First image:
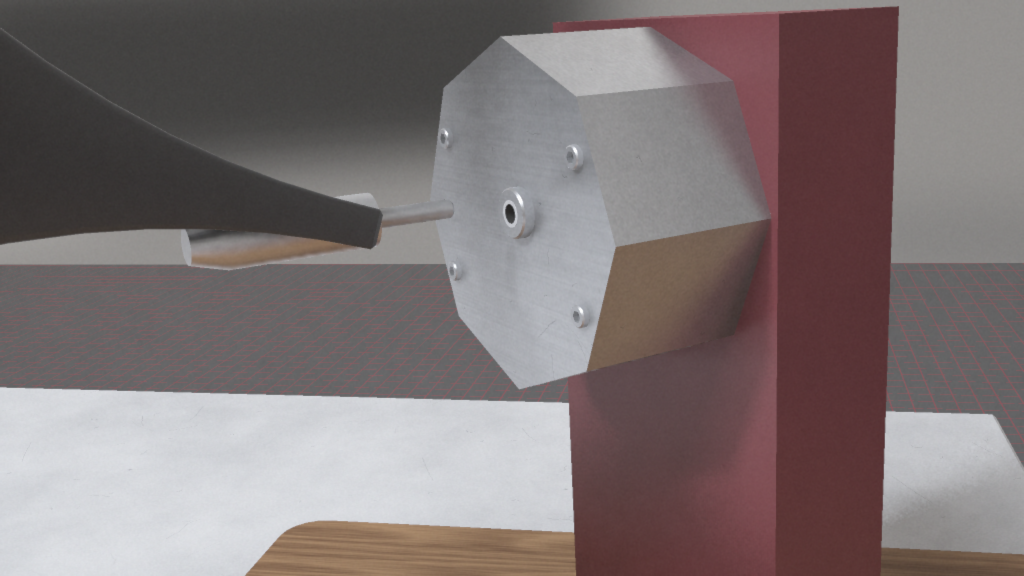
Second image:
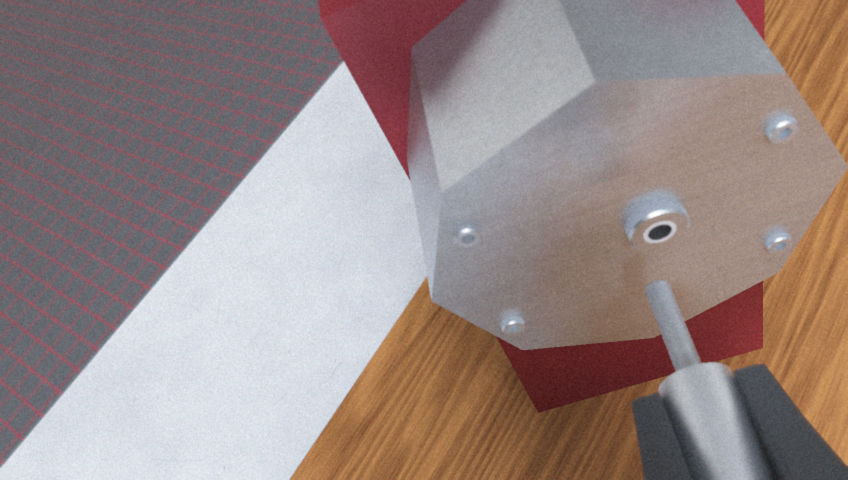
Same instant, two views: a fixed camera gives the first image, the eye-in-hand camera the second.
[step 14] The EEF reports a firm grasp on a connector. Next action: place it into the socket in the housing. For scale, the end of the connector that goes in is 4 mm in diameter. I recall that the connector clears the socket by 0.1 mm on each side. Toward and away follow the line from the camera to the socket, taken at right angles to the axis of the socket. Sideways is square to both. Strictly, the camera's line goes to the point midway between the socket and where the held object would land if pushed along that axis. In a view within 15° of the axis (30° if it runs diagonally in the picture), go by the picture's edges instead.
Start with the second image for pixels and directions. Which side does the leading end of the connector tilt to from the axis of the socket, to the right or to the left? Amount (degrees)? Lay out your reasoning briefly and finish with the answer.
Leading end at x=655, y=285
30 mm back along its center line: x=724, y=457
If it were straight, that would be at x=726, y=457
The difference has a component of 2.2 px to the left
At about 7.46 px/mm, that's 2.2 / 7.46 = 0.3 mm
Its tail end leans asin(0.3 / 30) = 1° that way, so its leading end points to the right
Answer: Right, 1°

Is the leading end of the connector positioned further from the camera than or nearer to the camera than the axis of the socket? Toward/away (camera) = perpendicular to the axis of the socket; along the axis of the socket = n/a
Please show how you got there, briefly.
The second image: leading end at x=655, y=285, socket at x=659, y=232
The first image: leading end at x=451, y=208, socket at x=510, y=213
Let g be the gap along the axis, d the offset away from the second image's camera, and s the offset to the right in the second image
s ≈ -4.0 mm
In the second image it looks 7.8 mm out along the axis: 0.82 g + 0.58 d + 0.01 s = 7.8
In the first image it looks -3.1 mm across the axis (down is positive): 1.0 d + 0.08 s = -3.1
Solving: g = 11.5 mm, d = -2.8 mm
Answer: Nearer
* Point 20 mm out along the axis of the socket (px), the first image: x=424, y=227
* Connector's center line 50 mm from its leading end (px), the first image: x=210, y=243
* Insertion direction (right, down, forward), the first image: [0.86, -0.17, 0.48]
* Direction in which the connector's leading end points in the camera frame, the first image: [0.86, -0.17, 0.48]
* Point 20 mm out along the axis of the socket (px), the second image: x=701, y=327
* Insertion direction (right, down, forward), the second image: [-0.14, -0.76, 0.63]
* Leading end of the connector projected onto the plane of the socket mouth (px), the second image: x=634, y=232
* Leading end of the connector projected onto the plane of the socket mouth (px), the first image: x=499, y=200

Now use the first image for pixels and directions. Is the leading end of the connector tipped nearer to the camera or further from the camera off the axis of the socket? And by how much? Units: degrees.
Nearer, 1°

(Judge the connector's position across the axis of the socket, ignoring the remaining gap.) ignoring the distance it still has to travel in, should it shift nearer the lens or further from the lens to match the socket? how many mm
nearer the lens, 3.8 mm

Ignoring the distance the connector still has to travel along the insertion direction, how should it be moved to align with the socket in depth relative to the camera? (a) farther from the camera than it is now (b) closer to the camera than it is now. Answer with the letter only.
b

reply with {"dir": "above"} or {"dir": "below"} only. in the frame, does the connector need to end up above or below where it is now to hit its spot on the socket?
{"dir": "below"}

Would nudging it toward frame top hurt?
Yes
